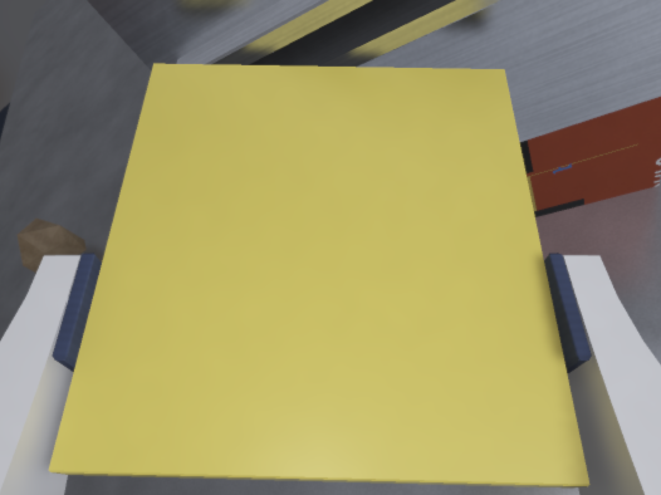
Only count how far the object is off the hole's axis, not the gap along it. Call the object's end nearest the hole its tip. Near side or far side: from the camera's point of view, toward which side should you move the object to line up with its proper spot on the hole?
Near side
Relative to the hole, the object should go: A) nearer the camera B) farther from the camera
A
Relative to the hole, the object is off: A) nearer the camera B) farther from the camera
B
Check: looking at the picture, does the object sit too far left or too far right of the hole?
Too far left
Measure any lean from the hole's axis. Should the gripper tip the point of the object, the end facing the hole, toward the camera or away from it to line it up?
Away from it
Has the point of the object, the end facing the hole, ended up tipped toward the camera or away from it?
Toward the camera
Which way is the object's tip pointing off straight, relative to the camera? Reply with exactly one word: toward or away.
toward
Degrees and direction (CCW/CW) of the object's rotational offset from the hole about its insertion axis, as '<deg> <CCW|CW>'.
29 CW
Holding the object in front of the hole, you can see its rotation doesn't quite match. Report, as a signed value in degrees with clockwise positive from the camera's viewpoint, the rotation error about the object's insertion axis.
+29 degrees
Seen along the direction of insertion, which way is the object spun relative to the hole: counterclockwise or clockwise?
It's spun clockwise.
